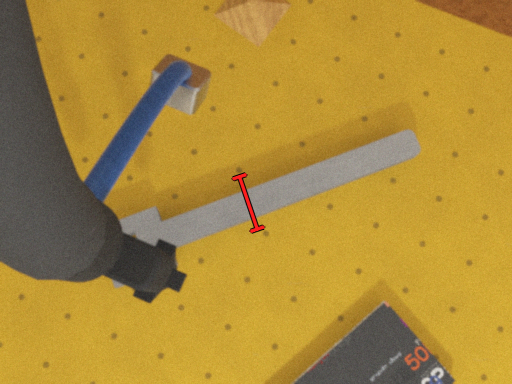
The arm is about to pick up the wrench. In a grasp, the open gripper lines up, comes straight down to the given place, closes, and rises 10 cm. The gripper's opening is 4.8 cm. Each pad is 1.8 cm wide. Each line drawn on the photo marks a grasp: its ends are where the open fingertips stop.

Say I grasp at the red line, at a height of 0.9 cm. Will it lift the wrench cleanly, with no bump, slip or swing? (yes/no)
yes
